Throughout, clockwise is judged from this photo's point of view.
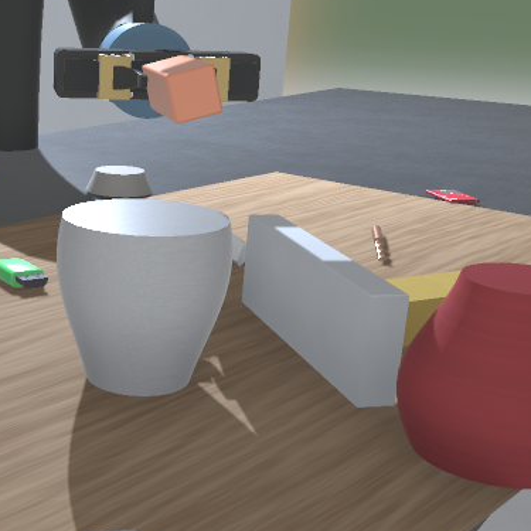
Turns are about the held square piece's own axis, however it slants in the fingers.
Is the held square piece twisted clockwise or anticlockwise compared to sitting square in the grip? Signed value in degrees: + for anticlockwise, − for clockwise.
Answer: 15
